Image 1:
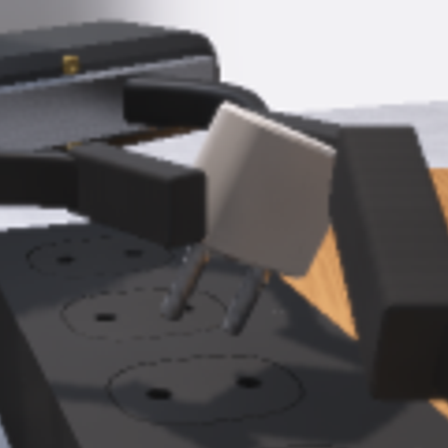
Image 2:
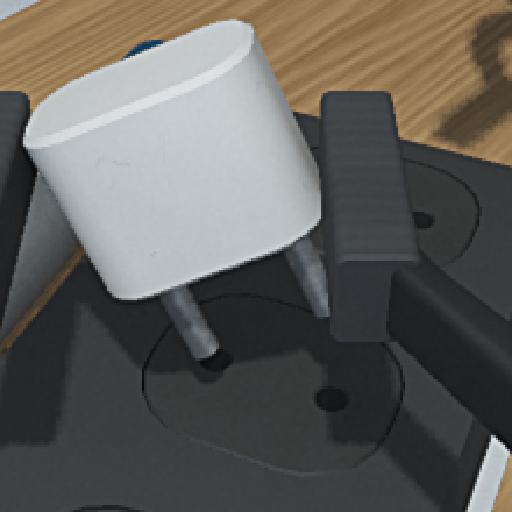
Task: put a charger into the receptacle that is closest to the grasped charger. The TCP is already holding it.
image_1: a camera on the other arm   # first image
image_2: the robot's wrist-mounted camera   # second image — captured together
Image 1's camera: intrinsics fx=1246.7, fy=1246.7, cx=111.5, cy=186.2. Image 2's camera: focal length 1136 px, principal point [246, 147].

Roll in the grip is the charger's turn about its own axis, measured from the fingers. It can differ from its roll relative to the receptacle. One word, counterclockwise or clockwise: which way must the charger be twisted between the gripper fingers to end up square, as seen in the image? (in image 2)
counterclockwise
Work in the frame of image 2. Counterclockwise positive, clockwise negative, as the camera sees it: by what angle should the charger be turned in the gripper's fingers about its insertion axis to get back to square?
3°
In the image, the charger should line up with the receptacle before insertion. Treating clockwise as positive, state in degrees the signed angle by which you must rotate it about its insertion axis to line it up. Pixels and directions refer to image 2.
+24°
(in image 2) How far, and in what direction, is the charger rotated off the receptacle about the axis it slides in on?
24 degrees counterclockwise
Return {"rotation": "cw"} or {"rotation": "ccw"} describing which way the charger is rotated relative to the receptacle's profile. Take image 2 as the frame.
{"rotation": "ccw"}
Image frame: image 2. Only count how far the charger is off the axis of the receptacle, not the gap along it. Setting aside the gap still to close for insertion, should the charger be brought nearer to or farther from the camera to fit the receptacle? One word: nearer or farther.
farther
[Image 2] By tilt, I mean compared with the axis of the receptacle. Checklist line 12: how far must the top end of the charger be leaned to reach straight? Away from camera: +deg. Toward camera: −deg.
-11°
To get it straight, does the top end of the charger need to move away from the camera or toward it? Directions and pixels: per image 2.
Toward
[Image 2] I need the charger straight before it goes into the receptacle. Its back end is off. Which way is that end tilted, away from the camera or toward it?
Away from the camera.
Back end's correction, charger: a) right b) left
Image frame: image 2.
a
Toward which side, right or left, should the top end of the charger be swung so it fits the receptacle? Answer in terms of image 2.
right
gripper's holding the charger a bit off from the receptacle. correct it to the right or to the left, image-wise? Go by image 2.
to the right
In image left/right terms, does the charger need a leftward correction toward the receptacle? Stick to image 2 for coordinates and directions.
No
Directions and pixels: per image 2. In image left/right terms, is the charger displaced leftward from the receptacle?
Yes
